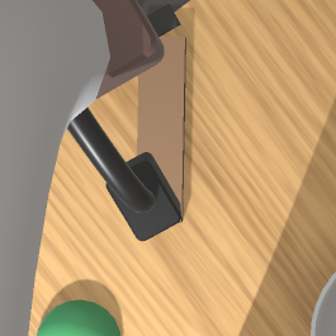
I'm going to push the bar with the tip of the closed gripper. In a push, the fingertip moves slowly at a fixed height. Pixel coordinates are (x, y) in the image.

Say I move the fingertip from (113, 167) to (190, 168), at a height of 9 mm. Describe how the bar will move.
It slides, and turns counterclockwise by about 35° (seen from above).
